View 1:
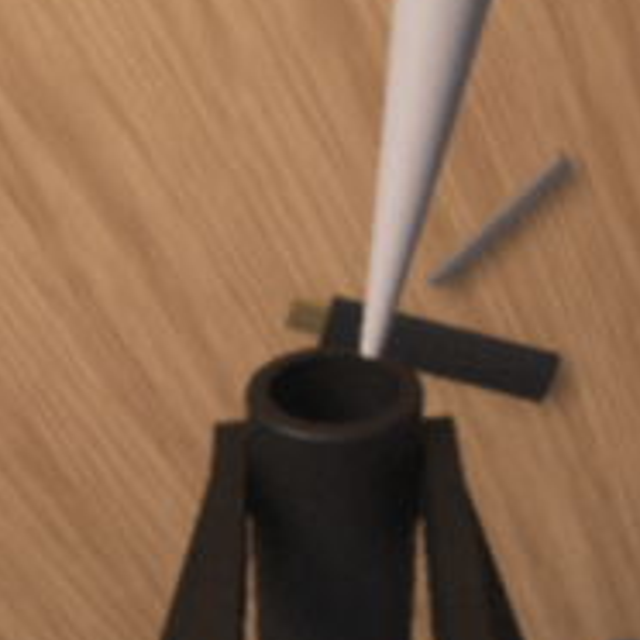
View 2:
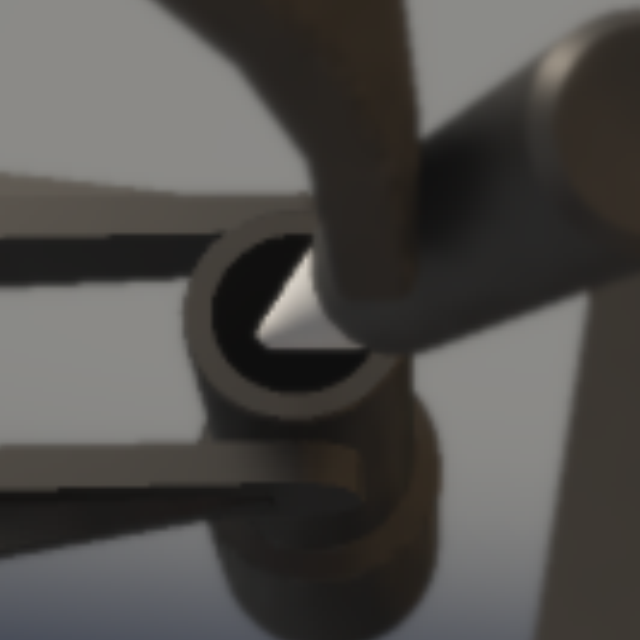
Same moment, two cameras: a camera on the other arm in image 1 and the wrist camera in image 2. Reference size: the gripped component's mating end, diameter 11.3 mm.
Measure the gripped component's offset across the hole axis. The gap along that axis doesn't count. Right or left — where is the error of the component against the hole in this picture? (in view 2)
Left
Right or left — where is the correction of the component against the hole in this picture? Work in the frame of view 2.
Right
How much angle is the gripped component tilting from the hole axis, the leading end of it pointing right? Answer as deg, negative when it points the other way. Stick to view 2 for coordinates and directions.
-12
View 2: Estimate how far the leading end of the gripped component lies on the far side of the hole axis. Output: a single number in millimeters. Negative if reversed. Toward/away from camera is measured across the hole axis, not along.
-3.5
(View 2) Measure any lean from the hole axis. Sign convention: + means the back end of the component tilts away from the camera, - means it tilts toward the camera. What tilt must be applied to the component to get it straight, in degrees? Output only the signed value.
+16
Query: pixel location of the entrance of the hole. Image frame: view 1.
(334, 387)
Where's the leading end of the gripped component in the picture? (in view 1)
(370, 354)
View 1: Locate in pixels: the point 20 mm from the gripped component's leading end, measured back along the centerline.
(407, 176)
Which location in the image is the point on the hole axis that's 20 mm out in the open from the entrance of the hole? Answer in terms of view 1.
(332, 225)
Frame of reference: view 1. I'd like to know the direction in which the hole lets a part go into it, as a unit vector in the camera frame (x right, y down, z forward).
[0.07, 0.91, 0.42]
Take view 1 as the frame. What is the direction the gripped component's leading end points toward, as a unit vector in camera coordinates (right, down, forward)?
[-0.17, 0.97, 0.18]
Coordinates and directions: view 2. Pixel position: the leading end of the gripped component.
(271, 334)
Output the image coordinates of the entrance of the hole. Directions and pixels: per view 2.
(297, 312)
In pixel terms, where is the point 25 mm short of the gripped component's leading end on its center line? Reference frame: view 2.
(335, 300)
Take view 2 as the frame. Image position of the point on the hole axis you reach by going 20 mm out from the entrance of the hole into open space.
(285, 228)
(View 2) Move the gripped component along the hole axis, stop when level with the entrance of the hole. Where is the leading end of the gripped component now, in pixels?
(274, 354)
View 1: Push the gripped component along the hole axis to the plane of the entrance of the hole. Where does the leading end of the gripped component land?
(370, 395)
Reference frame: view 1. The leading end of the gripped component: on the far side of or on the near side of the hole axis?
near side
